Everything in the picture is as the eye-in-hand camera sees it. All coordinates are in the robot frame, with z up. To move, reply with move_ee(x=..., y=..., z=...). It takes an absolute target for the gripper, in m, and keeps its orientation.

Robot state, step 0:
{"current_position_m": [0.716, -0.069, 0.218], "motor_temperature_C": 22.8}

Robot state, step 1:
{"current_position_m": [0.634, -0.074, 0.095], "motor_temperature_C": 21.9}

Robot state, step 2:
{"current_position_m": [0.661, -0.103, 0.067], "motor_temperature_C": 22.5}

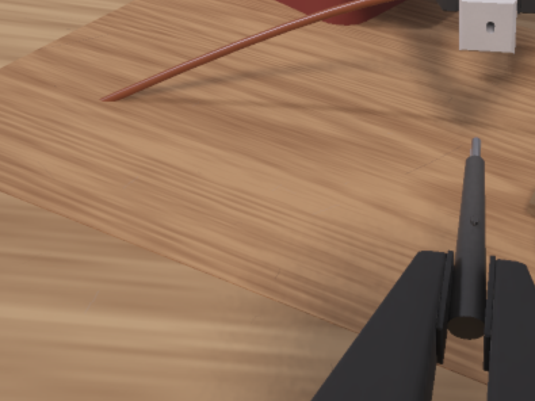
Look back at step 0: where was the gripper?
[0.716, -0.069, 0.218]
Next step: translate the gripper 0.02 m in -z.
move_ee(x=0.661, y=-0.103, z=0.047)
